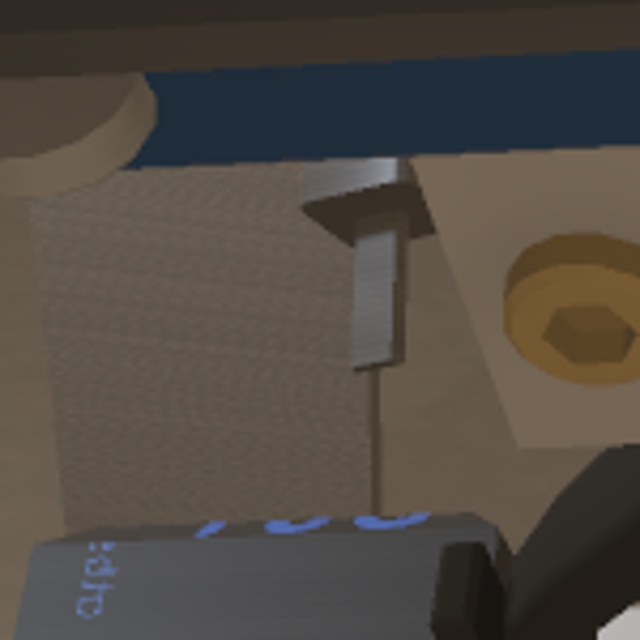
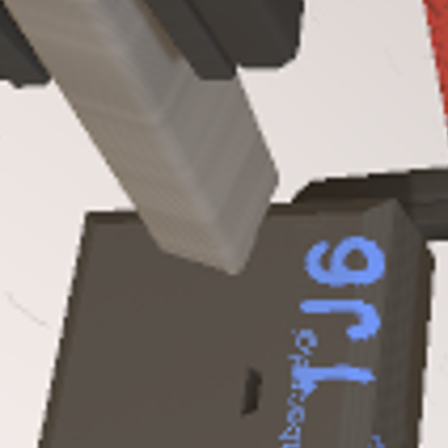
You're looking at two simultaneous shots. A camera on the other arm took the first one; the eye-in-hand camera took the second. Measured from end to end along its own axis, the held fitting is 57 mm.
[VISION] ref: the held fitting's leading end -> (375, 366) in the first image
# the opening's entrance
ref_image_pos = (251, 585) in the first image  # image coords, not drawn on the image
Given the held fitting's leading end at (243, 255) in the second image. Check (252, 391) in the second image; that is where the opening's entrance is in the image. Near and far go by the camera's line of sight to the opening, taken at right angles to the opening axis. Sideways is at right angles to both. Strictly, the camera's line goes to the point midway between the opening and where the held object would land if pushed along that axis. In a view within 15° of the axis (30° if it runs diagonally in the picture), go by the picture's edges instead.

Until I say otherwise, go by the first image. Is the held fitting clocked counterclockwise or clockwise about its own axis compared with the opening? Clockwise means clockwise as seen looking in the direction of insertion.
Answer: clockwise

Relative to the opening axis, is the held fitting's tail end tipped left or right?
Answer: left

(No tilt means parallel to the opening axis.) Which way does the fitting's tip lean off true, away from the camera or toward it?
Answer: Away

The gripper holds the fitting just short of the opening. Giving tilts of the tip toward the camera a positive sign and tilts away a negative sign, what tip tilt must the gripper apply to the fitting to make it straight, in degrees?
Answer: +8°

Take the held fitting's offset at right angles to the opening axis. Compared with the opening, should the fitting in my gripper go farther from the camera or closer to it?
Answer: It should go farther from the camera.

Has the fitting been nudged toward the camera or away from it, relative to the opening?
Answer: Toward it
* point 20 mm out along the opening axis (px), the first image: (291, 327)
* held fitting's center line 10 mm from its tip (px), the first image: (380, 231)
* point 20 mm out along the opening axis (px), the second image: (170, 322)
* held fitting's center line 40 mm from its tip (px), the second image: (137, 49)
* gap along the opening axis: 14 mm
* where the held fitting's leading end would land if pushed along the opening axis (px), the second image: (294, 309)
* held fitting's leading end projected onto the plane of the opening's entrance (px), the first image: (350, 560)
